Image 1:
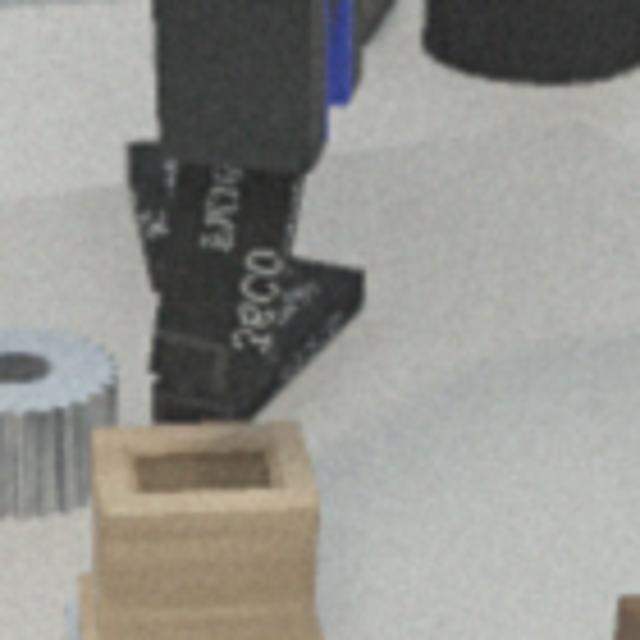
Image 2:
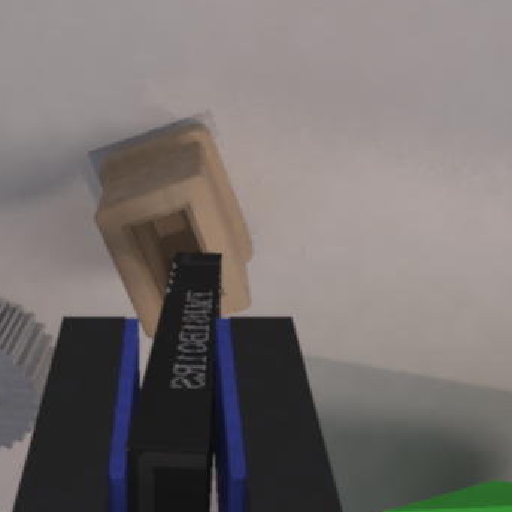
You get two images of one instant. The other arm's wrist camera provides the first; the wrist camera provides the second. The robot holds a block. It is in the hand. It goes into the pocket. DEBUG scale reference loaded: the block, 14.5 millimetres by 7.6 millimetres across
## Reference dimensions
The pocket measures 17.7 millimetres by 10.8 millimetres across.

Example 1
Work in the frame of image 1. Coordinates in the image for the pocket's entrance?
(203, 464)

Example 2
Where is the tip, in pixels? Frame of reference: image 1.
(208, 375)

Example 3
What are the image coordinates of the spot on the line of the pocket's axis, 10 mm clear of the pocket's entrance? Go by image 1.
(205, 399)

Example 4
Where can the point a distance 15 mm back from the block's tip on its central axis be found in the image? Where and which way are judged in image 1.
(226, 269)

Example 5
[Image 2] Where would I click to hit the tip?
(198, 293)

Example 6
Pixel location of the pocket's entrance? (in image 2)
(174, 261)

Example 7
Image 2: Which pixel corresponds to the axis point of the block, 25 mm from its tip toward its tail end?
(189, 356)

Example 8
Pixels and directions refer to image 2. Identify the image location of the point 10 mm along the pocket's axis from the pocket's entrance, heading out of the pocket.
(172, 285)

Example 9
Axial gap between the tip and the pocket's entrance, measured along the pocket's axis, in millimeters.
16.2 mm

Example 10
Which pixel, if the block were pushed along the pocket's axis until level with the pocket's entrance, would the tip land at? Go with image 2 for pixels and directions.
(198, 253)

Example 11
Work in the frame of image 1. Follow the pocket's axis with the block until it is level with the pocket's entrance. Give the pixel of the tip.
(206, 483)

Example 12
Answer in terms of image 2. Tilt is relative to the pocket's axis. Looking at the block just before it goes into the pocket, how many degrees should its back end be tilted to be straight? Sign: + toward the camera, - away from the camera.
-6°

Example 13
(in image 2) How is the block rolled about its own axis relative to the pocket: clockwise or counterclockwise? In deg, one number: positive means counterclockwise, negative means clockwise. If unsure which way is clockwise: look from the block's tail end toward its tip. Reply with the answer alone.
-21

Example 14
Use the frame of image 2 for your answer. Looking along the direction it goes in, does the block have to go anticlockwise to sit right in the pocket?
Yes

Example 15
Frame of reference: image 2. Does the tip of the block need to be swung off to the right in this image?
No.

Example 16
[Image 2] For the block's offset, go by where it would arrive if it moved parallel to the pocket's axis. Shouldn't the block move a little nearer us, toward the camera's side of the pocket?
No
